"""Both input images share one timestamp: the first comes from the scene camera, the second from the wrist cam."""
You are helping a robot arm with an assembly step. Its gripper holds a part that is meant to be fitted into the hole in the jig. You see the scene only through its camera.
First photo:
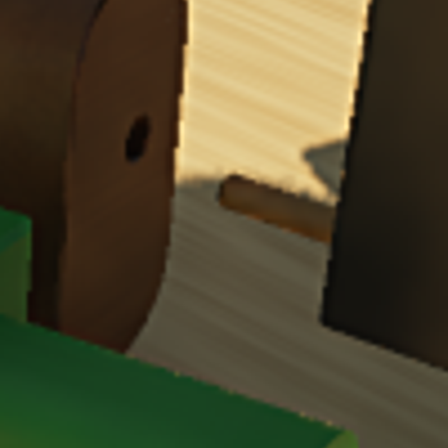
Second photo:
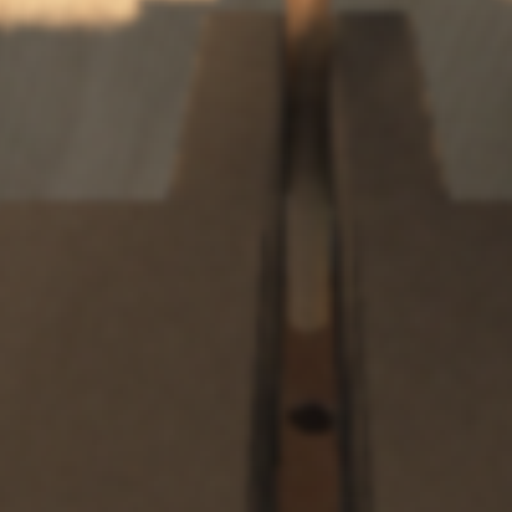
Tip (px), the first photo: (223, 188)
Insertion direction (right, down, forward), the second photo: [-0.09, 0.87, 0.48]
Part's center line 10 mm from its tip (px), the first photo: (299, 215)
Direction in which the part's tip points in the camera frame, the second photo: [0.00, 0.91, 0.42]
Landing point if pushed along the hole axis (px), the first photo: (143, 162)
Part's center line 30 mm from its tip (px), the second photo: (308, 92)
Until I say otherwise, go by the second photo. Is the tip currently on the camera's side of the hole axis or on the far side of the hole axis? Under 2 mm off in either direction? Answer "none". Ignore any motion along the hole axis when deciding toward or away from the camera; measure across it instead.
Far side
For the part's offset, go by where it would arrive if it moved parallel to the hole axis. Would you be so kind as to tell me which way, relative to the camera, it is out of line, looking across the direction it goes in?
Away from the camera
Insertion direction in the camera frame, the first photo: [-0.81, -0.22, 0.55]
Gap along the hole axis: 11.1 mm
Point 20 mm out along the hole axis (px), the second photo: (328, 283)
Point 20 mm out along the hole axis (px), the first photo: (284, 185)
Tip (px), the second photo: (308, 323)
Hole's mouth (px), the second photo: (312, 417)
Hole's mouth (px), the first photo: (138, 139)
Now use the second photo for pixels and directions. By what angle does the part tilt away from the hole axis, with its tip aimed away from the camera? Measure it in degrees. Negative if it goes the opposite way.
-4
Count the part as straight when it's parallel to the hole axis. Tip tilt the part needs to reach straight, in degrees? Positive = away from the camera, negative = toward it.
+4°
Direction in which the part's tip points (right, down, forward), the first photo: [-0.85, -0.26, 0.45]
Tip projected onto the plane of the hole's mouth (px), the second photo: (300, 394)
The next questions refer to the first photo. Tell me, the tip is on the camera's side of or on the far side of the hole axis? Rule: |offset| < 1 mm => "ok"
Far side
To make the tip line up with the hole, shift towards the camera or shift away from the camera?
Towards
